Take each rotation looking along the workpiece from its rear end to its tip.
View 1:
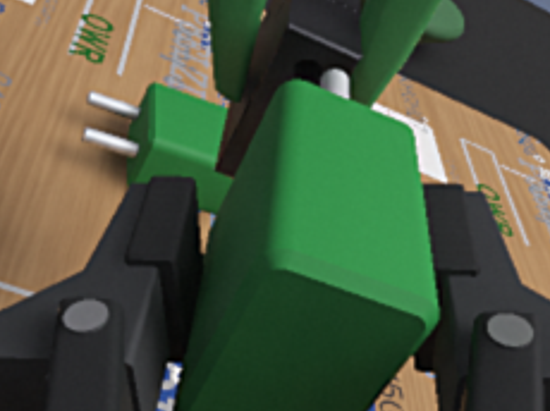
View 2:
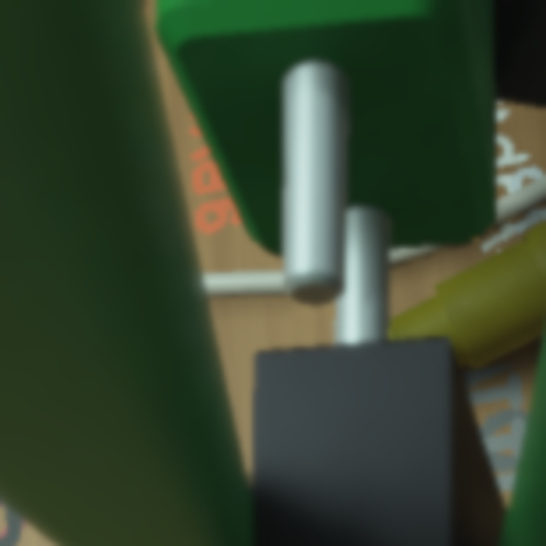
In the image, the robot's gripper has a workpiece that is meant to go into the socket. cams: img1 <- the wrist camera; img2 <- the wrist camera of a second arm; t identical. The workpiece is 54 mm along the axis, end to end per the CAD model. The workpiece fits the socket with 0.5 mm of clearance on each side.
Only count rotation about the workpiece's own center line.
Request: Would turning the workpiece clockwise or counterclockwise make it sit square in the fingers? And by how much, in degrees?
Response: counterclockwise, 24 deg

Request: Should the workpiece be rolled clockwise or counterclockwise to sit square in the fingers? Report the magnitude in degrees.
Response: counterclockwise, 24 deg
